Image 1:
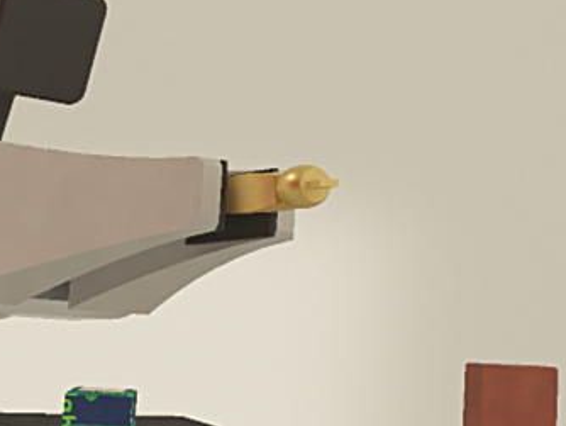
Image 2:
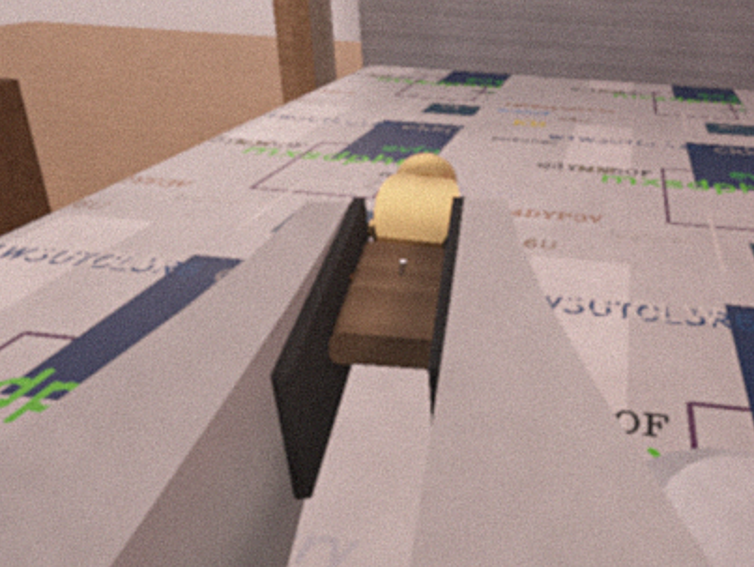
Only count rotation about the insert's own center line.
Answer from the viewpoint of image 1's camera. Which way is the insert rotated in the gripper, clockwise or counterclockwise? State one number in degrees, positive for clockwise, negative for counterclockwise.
-8.5
